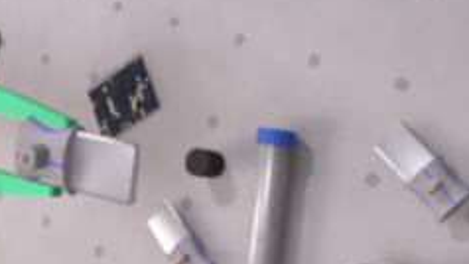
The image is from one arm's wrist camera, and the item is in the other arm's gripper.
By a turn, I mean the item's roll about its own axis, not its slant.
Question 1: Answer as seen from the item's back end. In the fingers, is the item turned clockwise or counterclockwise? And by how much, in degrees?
clockwise, 11 degrees

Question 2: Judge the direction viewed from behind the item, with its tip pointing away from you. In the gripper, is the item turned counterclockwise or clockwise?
clockwise

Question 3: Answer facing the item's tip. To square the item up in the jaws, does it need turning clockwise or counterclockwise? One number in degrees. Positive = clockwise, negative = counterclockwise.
11

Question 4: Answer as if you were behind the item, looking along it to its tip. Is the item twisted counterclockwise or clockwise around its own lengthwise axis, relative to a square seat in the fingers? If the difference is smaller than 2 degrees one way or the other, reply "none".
clockwise
